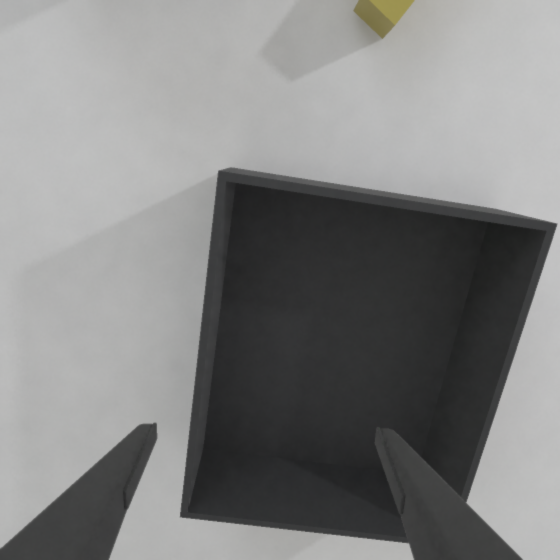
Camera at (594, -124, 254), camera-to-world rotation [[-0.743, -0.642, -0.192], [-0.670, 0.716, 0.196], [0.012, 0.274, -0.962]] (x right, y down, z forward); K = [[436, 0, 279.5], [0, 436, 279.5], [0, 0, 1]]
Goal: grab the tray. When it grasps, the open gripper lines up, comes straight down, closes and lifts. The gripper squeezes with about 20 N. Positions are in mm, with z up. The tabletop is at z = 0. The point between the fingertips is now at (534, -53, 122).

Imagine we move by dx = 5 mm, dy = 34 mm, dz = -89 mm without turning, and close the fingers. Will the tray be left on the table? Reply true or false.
false

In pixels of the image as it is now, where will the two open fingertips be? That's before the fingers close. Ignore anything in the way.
(154, 368) and (291, 371)

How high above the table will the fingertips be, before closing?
33 mm

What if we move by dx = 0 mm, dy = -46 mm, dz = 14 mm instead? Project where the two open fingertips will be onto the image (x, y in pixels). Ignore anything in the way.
(241, 357) and (497, 363)

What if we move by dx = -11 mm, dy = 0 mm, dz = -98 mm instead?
(217, 337) and (351, 341)

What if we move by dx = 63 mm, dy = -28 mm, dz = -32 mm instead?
(90, 234) and (292, 240)

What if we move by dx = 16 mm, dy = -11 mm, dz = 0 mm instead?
(138, 380) and (364, 385)

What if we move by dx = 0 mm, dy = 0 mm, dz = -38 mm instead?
(180, 376) and (355, 380)

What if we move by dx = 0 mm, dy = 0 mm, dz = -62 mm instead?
(190, 352) and (347, 356)

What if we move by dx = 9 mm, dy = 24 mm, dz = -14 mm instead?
(110, 434) and (307, 438)
